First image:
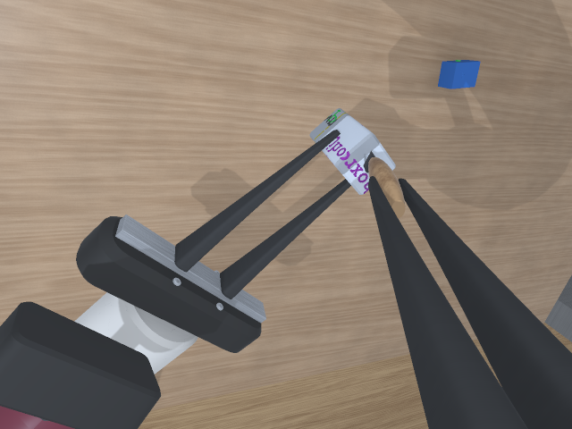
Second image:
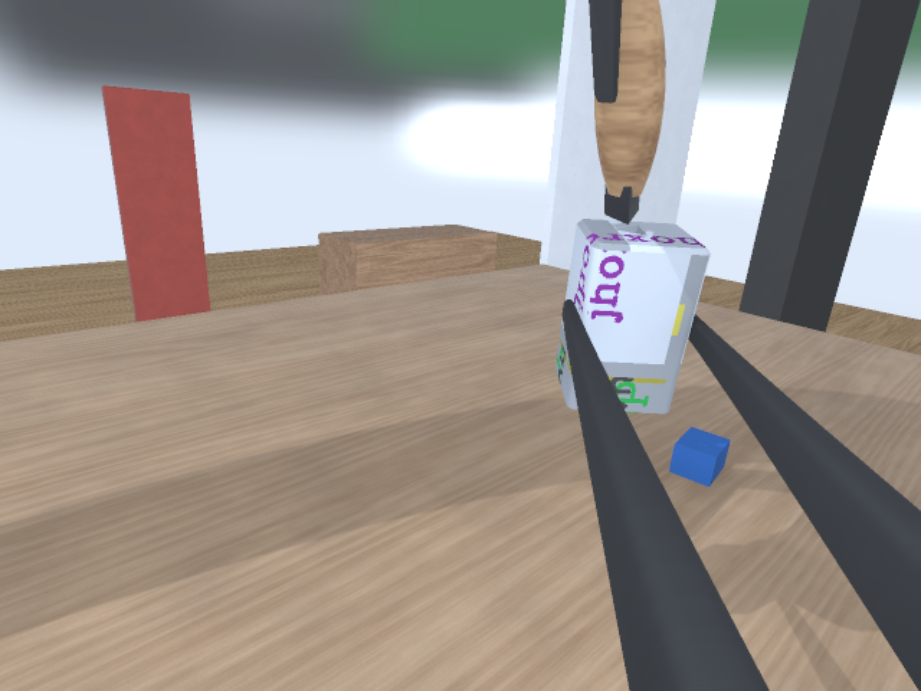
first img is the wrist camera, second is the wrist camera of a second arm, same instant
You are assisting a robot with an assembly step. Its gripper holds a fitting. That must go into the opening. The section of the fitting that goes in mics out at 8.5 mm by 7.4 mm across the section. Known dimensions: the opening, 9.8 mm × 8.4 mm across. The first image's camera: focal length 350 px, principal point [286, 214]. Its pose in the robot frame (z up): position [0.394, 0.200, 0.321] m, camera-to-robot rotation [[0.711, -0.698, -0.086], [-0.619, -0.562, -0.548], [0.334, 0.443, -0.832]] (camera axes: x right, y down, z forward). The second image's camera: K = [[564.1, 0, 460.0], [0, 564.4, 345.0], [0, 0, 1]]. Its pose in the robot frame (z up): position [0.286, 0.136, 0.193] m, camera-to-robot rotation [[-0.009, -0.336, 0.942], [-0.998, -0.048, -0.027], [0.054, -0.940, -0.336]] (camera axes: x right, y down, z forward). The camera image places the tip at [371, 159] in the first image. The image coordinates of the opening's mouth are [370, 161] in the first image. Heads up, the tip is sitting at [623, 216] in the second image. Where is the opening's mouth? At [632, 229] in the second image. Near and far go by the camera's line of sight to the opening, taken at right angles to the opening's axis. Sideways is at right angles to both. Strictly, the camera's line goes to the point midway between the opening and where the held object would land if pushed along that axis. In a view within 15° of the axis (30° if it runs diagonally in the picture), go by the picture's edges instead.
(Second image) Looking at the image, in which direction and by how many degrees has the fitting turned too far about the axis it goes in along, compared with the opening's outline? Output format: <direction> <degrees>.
clockwise 31

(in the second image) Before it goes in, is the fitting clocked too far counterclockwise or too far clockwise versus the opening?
clockwise

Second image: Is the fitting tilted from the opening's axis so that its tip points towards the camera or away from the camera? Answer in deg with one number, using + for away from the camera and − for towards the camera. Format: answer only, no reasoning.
12

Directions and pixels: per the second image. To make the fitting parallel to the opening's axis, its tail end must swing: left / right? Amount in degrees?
Right, 7 deg

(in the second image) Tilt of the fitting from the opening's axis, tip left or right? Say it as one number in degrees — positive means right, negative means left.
7

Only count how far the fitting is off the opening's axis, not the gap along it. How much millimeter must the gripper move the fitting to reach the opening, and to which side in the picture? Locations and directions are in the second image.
3 mm to the right

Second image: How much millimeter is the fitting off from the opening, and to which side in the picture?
3 mm to the left
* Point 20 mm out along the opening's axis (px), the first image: [388, 179]
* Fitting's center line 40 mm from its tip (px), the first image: [391, 197]
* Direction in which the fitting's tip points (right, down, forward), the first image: [0.01, -0.51, 0.86]
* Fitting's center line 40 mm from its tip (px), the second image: [631, 36]
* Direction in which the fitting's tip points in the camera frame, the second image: [0.13, 0.80, 0.59]
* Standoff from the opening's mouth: 3 mm
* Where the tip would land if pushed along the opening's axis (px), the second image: [621, 228]
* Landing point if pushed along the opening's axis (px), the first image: [368, 157]
